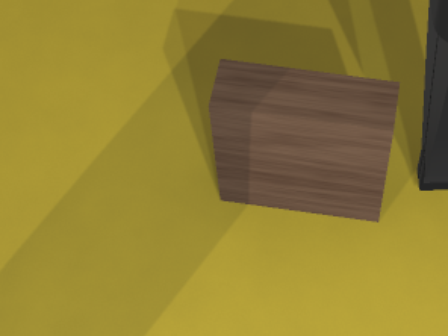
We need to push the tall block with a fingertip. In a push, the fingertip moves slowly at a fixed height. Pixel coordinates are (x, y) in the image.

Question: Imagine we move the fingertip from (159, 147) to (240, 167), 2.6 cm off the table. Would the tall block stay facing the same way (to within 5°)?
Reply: No

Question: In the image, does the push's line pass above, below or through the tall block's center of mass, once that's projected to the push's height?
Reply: Below it

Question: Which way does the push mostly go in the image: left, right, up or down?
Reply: right
